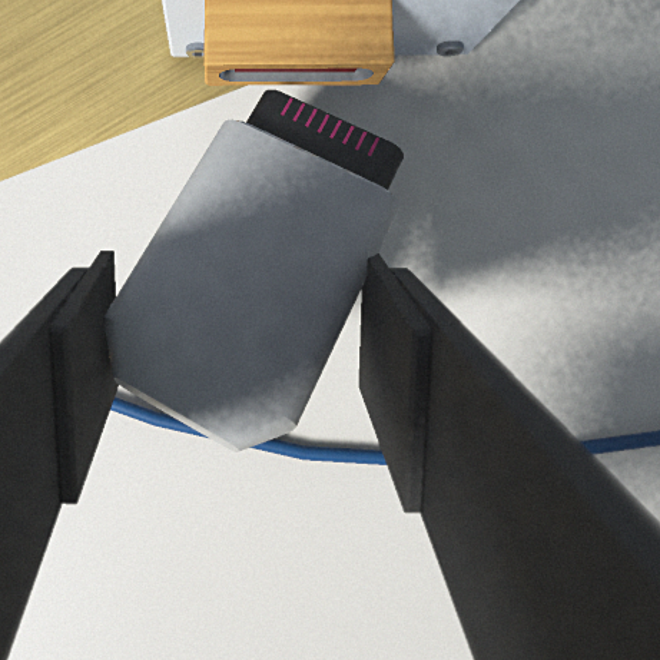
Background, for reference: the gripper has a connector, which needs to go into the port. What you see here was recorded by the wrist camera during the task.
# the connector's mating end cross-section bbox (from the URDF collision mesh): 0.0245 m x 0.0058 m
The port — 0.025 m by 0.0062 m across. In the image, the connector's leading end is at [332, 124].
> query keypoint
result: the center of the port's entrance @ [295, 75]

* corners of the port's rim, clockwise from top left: [219, 69], [376, 68], [368, 81], [219, 81]
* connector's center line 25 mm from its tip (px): [262, 253]
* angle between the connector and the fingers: 57.0°
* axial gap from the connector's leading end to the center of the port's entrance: 8.4 mm
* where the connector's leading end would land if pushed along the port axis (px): [330, 74]
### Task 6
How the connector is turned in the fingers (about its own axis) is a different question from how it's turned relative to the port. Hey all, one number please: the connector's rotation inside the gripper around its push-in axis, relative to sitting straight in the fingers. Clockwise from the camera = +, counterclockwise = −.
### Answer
4.1°
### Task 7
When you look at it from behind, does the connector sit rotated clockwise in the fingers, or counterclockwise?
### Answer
clockwise
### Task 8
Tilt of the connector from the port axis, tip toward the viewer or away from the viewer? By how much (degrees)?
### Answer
19.6° away
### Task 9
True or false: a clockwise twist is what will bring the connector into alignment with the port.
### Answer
True
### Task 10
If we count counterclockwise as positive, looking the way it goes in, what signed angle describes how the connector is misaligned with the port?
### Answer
1.8°
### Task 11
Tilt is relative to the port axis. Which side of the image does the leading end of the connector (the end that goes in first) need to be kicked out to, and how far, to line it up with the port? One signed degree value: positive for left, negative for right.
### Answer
25.6°
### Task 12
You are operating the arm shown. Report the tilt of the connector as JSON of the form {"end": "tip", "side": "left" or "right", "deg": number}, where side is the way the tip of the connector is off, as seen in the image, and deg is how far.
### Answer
{"end": "tip", "side": "right", "deg": 25.6}
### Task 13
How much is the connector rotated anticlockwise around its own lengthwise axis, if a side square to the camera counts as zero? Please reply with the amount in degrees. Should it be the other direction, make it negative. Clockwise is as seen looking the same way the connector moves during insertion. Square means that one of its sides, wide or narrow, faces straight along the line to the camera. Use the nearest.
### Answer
+4.4
